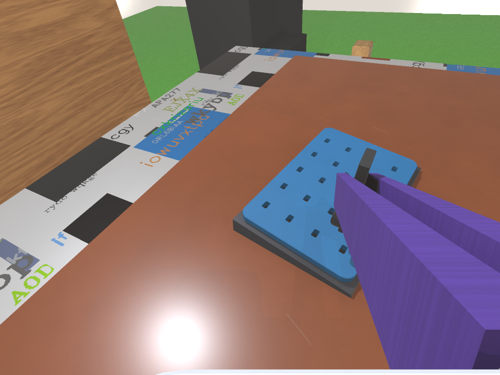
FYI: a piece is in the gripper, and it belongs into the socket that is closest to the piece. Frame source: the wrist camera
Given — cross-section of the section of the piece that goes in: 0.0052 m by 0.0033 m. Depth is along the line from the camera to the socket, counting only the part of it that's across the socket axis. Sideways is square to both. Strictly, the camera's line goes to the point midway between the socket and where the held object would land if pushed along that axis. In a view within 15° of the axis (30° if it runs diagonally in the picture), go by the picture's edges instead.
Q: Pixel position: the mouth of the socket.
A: x=343, y=249
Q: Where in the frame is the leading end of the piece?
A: x=341, y=229
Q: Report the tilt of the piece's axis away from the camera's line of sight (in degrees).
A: 36°
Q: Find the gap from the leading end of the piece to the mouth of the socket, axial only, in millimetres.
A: 12.7 mm
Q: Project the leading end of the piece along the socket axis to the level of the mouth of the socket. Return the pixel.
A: x=336, y=242
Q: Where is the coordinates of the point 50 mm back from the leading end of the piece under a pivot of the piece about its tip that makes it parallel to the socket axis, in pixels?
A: x=368, y=160
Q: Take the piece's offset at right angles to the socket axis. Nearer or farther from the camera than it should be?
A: farther
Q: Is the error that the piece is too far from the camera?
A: Yes
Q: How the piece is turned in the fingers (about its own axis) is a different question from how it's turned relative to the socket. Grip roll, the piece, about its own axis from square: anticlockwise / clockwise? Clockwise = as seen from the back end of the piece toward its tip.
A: Clockwise
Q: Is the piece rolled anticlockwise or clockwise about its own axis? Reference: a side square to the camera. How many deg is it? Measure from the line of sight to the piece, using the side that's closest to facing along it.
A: Can't tell exactly from this view: probably between 19° clockwise and 12° anticlockwise. I'd look again from closer, or from another side.
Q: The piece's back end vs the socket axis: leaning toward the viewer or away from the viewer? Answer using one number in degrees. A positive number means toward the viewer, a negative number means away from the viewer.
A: 2
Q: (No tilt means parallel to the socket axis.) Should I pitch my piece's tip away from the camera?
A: No.
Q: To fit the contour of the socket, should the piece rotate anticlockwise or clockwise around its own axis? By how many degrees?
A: Hard to tell from this view: probably between 26° clockwise and 5° anticlockwise. I'd look again from closer, or from another side.
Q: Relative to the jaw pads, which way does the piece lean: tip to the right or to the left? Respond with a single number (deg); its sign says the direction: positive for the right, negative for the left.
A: 1
